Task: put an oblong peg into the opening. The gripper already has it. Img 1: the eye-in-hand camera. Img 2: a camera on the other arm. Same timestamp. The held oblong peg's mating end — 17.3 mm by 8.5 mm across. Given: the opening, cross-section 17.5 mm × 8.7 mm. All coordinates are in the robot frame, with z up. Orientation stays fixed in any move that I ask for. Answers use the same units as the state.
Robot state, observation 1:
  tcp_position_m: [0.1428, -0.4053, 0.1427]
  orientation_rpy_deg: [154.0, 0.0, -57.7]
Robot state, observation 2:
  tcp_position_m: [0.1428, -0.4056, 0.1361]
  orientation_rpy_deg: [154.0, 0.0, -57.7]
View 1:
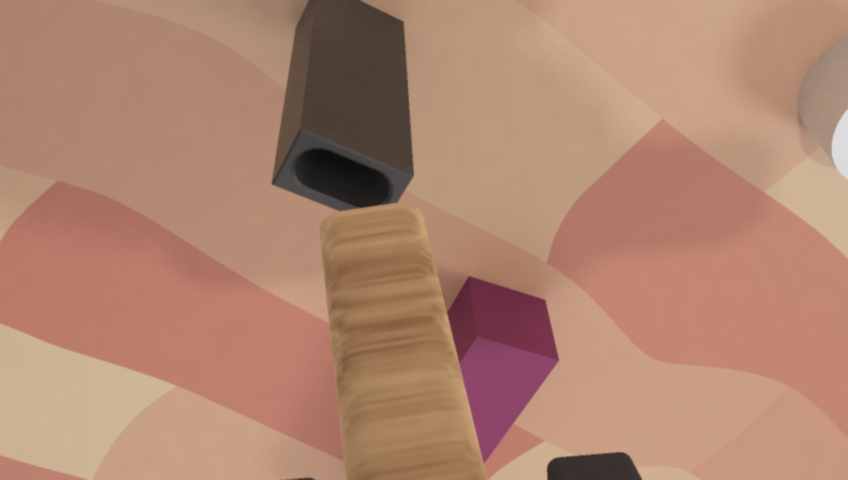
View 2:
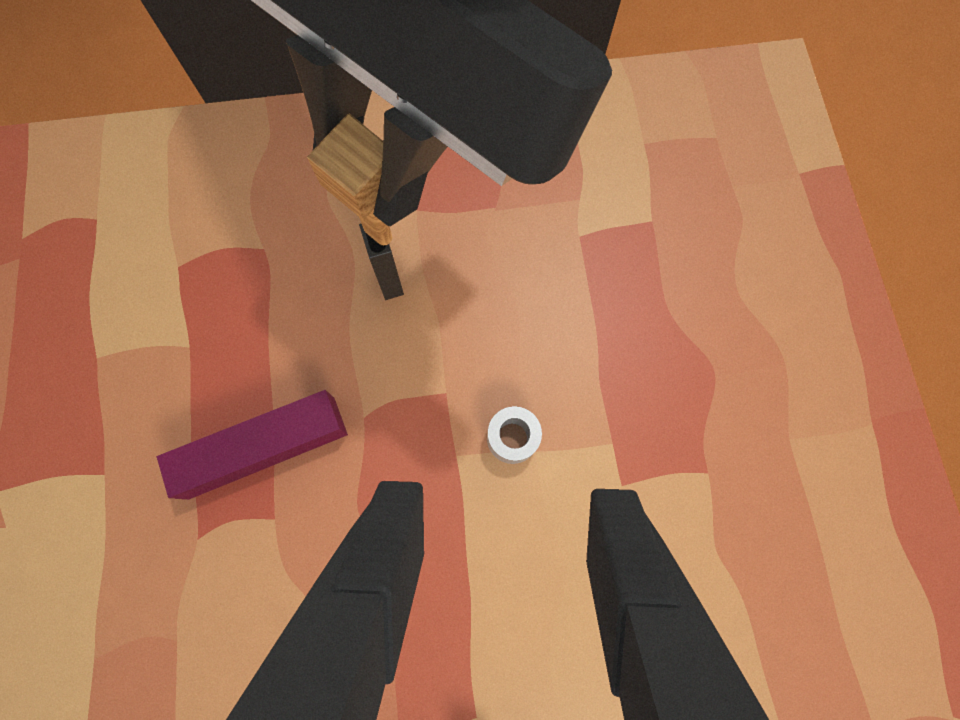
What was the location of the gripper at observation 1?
[0.1428, -0.4053, 0.1427]
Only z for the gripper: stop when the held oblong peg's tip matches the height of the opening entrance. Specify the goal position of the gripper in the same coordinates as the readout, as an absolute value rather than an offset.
[0.1428, -0.4056, 0.1231]
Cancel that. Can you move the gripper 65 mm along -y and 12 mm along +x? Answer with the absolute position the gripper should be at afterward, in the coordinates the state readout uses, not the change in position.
[0.1548, -0.4706, 0.1361]
